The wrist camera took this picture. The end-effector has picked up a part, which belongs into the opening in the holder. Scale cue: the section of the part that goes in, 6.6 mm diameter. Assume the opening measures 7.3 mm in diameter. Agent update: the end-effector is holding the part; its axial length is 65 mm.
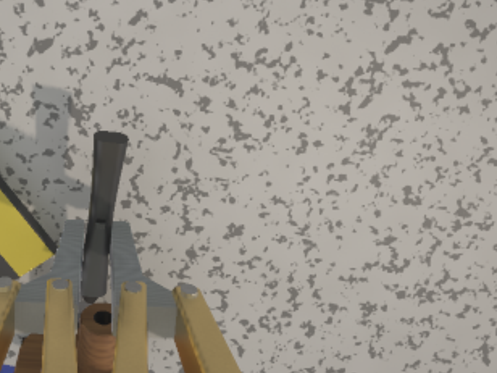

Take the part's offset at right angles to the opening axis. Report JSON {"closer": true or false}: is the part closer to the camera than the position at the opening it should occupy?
{"closer": false}
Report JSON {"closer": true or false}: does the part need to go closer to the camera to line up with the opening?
{"closer": true}
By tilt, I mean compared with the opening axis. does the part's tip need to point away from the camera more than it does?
no
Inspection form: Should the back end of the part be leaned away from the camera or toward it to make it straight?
The back end should be leaned 5° away from the camera.
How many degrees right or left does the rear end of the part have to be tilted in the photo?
3° left.
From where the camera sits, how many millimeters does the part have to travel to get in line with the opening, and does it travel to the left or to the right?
5.4 mm, to the right
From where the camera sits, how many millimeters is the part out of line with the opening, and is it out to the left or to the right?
5.4 mm, to the left
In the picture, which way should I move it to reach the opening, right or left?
right
